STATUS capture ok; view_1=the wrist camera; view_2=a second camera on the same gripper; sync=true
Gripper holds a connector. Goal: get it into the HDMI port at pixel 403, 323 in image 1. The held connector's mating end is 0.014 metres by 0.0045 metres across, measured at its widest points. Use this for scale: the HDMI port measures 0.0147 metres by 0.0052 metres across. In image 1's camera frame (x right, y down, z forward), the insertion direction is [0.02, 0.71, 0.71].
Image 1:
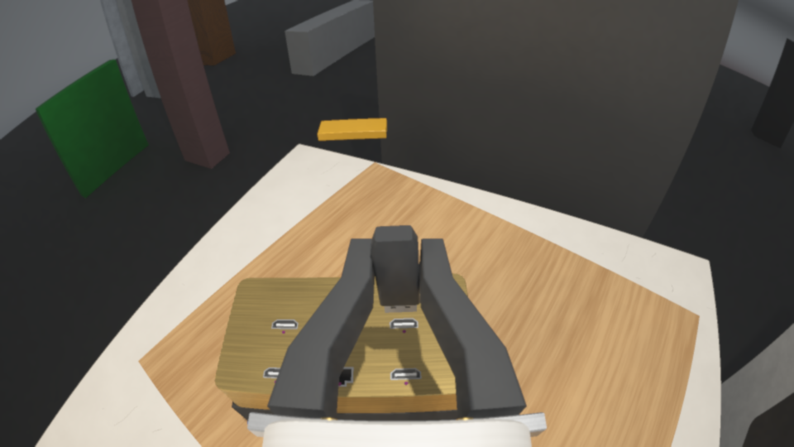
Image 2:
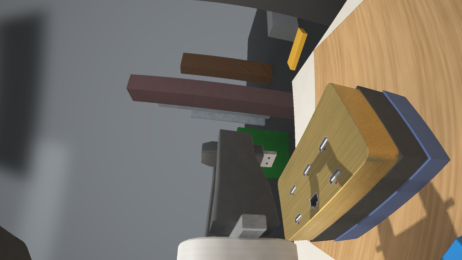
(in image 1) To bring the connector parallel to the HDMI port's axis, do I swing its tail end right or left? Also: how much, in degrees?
2° right
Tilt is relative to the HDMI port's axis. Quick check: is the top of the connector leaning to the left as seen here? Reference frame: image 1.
Yes.
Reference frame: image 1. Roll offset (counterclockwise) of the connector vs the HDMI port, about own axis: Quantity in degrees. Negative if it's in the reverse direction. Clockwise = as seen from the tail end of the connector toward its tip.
-1
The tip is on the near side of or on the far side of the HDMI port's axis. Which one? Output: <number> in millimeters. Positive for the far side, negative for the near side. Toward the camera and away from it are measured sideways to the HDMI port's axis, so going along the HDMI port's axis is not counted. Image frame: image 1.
-18
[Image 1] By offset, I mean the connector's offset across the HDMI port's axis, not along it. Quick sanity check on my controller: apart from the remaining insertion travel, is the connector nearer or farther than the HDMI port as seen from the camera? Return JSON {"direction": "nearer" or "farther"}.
{"direction": "nearer"}
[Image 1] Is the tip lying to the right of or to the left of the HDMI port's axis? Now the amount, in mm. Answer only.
1 mm left
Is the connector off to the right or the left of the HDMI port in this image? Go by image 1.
The left
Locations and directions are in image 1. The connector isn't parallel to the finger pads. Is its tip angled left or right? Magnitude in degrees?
4° right
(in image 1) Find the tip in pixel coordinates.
[401, 308]
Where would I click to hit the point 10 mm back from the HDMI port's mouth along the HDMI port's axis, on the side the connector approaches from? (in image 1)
[403, 314]
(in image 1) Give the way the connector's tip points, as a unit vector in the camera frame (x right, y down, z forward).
[0.06, 0.71, 0.71]
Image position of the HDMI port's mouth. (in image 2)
[322, 143]
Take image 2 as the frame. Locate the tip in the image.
[273, 158]
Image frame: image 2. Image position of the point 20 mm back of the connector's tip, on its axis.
[244, 156]
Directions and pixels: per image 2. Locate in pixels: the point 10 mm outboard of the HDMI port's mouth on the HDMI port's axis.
[312, 142]
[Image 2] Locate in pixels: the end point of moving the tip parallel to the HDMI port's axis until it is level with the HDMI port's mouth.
[328, 162]
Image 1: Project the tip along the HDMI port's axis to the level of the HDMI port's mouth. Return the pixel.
[402, 351]
